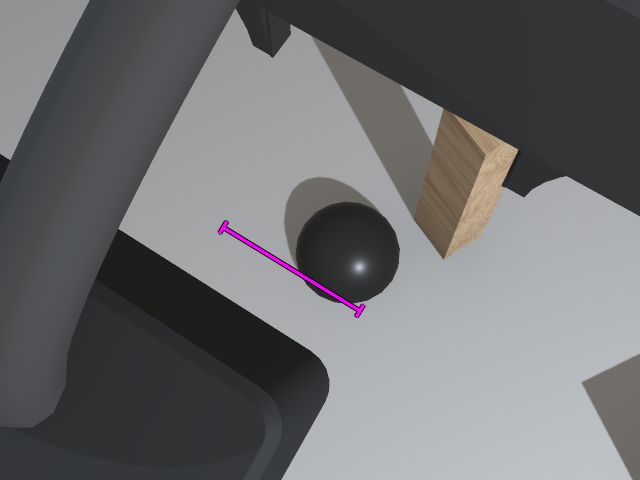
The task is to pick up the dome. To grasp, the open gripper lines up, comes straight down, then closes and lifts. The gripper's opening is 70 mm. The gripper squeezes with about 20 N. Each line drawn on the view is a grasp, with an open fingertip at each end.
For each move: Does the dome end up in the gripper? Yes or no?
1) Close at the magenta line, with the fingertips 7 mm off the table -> No
